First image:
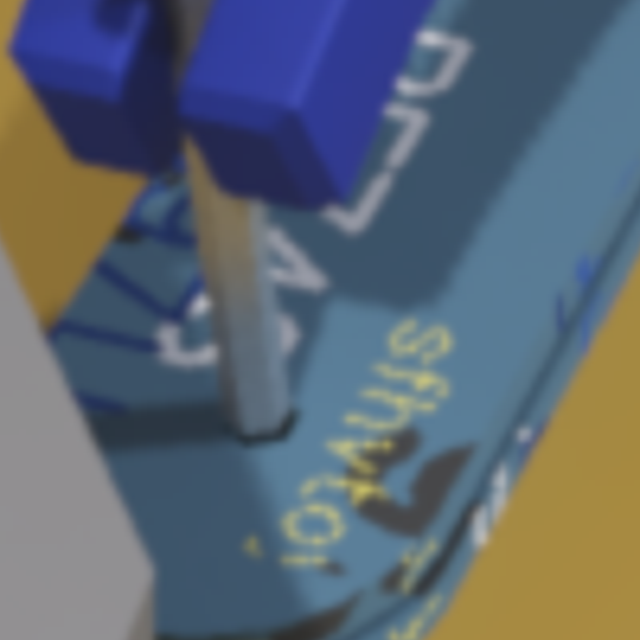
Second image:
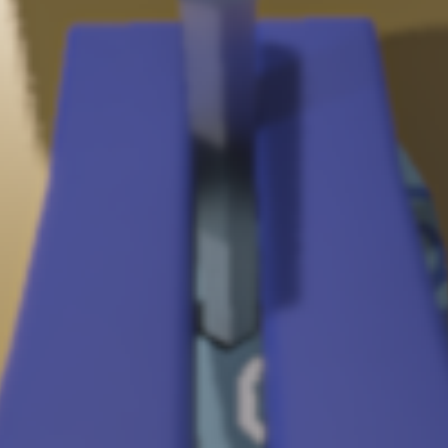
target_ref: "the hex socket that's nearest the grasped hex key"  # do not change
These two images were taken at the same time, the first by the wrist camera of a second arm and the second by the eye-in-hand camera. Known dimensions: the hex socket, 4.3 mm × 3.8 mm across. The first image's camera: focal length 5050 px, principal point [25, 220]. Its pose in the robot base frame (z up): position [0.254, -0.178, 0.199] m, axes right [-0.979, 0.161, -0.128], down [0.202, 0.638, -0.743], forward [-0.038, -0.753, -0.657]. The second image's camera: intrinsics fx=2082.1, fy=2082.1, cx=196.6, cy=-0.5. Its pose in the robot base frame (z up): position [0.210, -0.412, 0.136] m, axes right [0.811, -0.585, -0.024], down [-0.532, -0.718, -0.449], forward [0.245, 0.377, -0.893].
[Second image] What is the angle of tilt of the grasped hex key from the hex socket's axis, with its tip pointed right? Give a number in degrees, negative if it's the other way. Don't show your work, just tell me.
0.1
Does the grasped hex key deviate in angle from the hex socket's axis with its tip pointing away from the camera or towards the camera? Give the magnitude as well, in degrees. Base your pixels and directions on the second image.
0.0°
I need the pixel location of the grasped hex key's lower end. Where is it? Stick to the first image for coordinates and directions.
[257, 415]
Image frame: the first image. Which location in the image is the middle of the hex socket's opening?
[261, 418]
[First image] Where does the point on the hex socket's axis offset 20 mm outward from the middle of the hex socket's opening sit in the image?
[223, 144]
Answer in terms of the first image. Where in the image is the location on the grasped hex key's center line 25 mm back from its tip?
[210, 68]
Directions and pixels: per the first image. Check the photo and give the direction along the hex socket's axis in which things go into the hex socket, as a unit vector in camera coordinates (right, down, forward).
[0.13, 0.74, 0.66]
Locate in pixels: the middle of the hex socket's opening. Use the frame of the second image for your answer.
[226, 318]
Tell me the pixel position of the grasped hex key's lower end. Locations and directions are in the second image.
[230, 318]
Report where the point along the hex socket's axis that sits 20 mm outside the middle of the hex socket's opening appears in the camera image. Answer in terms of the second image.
[222, 205]
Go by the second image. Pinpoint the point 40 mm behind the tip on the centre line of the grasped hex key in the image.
[220, 50]
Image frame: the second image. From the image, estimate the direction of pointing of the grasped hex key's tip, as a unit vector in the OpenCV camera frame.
[0.03, 0.45, 0.89]
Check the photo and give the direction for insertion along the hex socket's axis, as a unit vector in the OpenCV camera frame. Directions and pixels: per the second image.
[0.02, 0.45, 0.89]
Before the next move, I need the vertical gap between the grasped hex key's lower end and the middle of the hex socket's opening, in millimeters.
0 mm
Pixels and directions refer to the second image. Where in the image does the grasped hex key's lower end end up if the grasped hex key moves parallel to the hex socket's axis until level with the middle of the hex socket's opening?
[230, 318]
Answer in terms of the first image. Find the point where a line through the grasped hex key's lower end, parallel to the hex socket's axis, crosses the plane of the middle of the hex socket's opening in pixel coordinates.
[257, 417]
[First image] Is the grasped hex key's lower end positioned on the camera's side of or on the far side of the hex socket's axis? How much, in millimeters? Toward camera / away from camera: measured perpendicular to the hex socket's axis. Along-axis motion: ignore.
0 mm
